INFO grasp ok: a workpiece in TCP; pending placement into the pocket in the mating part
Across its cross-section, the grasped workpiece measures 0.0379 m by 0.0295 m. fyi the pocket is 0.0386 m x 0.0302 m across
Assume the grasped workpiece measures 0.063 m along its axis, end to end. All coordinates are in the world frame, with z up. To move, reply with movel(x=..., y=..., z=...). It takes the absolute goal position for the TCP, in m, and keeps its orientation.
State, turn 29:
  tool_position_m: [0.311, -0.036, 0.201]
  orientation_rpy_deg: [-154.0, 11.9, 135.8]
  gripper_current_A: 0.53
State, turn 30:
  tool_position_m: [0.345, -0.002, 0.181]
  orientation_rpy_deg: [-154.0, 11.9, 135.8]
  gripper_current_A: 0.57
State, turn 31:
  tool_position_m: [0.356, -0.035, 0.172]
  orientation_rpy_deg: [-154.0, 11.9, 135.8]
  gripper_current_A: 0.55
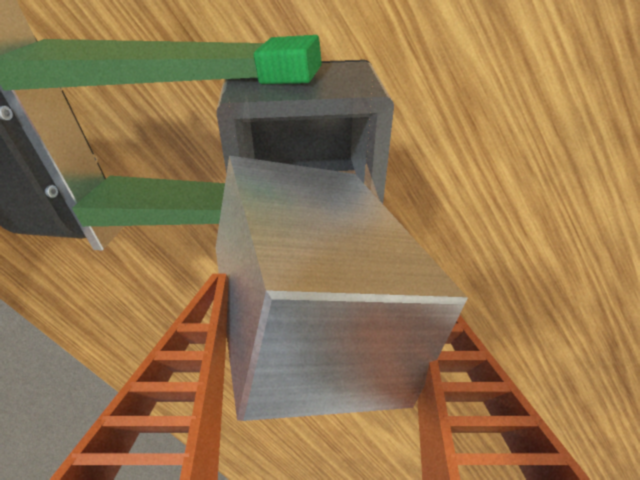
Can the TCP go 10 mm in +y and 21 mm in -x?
movel(x=0.335, y=-0.025, z=0.172)
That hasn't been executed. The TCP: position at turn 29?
[0.311, -0.036, 0.201]
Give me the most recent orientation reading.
[-154.0, 11.9, 135.8]
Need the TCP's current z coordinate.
0.172 m
